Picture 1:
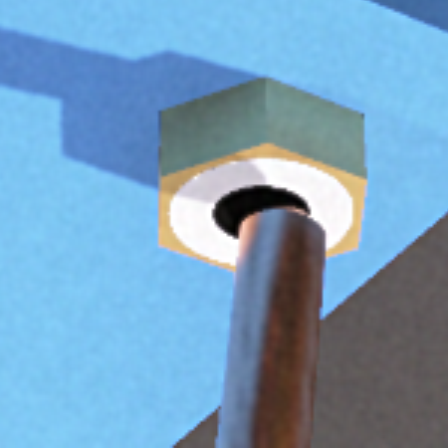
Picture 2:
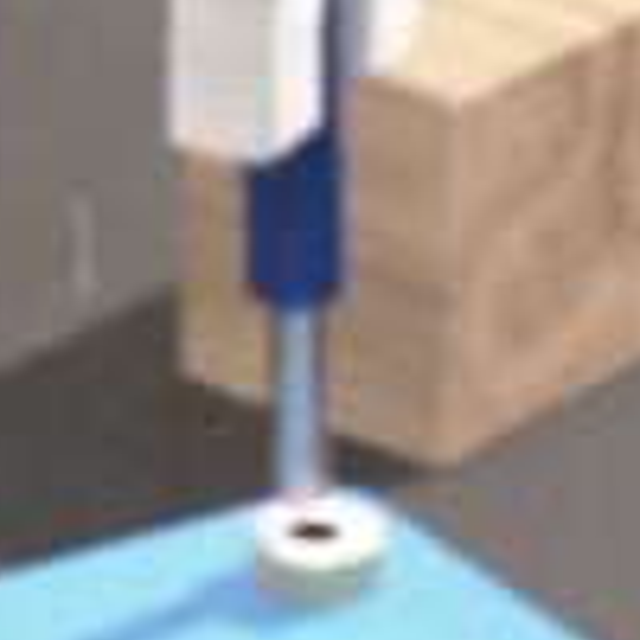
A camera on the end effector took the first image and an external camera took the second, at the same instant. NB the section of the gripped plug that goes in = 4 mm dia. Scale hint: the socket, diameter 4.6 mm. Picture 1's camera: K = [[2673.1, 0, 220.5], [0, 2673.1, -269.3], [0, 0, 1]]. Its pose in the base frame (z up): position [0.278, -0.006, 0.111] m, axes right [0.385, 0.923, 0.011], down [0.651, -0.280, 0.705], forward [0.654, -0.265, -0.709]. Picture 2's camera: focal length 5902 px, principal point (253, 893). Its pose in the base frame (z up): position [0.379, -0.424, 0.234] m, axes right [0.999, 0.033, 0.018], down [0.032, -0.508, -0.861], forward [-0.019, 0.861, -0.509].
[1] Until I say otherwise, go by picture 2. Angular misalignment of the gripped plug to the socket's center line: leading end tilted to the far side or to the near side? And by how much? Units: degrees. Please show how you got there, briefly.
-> Leading end at (301, 502)
20 mm back along its center line: (295, 261)
If it were straight, that would be at (308, 249)
The difference has a component of 11.2 px to the near side
At about 5.89 px/mm, that's 11.2 / 5.89 = 1.9 mm
Its rear end leans asin(1.9 / 20) = 5° that way, so its leading end points to the far side
Final answer: 5° to the far side
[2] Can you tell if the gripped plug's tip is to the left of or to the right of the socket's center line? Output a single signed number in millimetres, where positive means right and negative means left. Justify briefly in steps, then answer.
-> Leading end at (301, 502), socket at (314, 532)
Gap along the axis ≈ 1.7 mm
Pushed straight in, it lands at (301, 522)
Its miss has a component of 13.6 px left
Scale that way ≈ 13.81 px/mm
Offset = 13.6 / 13.81 = 1.0 mm
Final answer: -1.0
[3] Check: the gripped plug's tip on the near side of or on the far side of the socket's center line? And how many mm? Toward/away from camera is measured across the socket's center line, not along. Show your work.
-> Picture 2: leading end at (301, 502), socket at (314, 532)
Picture 1: leading end at (284, 224), socket at (261, 213)
Let g be the gap along the axis, d the offset away from picture 2's camera, and s the offset to the right in picture 2
s ≈ -1.0 mm
In picture 2 it looks 2.2 mm out along the axis: 0.89 g + 0.45 d = 2.2
In picture 1 it looks 1.0 mm across the axis (right is positive): 0.93 d + 0.37 s = 1.0
Solving: g = 1.7 mm, d = 1.5 mm
Final answer: 1.5 mm to the far side
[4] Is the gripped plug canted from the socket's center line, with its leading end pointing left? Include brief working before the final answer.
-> Leading end at (301, 502)
20 mm back along its center line: (295, 261)
If it were straight, that would be at (308, 249)
The difference has a component of 12.7 px left
At about 14.18 px/mm, that's 12.7 / 14.18 = 0.9 mm
Its rear end leans asin(0.9 / 20) = 3° that way, so its leading end points right
Final answer: no
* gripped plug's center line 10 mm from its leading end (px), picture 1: (266, 417)
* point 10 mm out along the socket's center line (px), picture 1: (266, 403)
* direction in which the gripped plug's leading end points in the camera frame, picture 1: [0.09, -0.70, 0.71]
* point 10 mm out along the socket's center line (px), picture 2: (318, 407)
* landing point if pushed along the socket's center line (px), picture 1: (283, 194)
